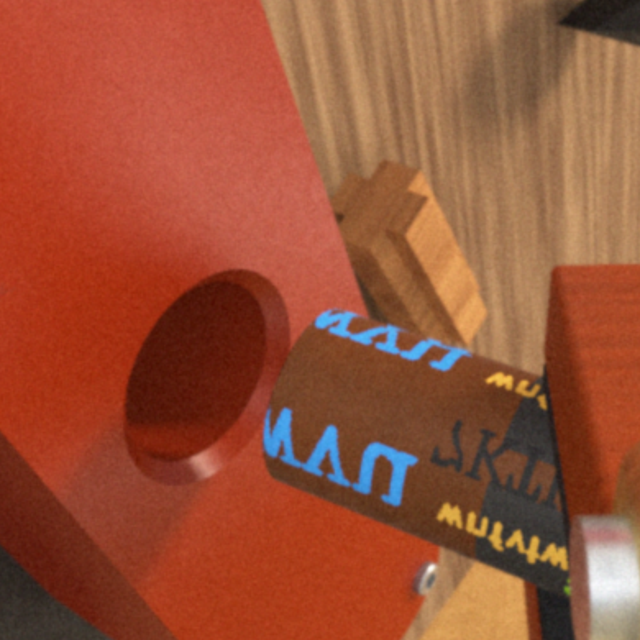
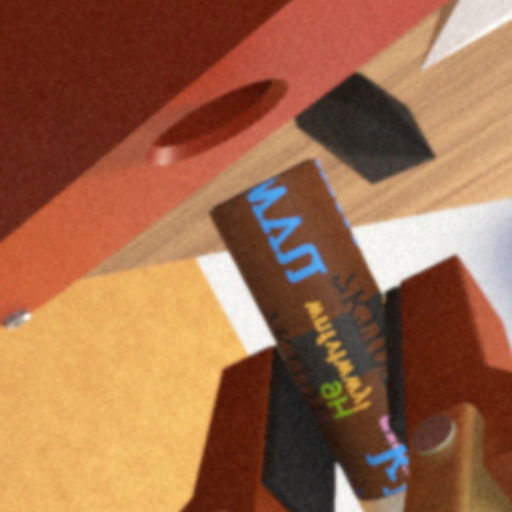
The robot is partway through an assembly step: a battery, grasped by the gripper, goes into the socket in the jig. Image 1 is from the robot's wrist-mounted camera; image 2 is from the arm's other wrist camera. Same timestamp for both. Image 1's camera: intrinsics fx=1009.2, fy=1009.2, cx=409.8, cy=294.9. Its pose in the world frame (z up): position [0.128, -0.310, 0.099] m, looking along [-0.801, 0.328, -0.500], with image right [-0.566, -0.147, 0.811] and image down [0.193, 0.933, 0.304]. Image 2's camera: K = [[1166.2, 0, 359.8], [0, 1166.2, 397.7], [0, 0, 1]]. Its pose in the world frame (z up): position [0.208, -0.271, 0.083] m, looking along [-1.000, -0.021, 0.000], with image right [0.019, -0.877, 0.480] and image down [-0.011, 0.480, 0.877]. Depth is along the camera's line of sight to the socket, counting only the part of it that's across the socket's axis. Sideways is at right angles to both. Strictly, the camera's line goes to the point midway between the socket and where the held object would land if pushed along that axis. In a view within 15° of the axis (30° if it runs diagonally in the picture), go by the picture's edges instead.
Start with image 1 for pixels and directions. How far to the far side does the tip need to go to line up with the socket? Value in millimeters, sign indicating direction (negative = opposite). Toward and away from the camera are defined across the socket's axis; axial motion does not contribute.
-1.4
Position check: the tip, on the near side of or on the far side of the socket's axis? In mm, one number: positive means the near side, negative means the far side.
-1.4
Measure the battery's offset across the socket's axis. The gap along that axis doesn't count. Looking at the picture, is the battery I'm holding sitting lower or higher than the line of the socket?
higher
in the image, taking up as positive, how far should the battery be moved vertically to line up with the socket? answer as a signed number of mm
-2.1 mm
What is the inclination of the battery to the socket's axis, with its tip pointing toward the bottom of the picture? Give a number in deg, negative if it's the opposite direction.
+5
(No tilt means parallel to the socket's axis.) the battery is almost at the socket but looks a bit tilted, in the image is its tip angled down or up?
its tip is angled down.
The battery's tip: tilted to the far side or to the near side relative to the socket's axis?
near side
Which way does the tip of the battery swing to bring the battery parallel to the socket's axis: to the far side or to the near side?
far side
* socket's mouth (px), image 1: (213, 378)
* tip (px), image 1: (308, 393)
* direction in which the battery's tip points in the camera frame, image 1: [-0.90, -0.29, 0.33]
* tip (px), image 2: (260, 183)
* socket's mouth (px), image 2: (217, 123)
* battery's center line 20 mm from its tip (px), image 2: (336, 333)
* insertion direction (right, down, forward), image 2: [-0.48, -0.88, 0.00]
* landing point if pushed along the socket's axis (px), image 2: (227, 123)
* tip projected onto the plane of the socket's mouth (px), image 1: (234, 359)
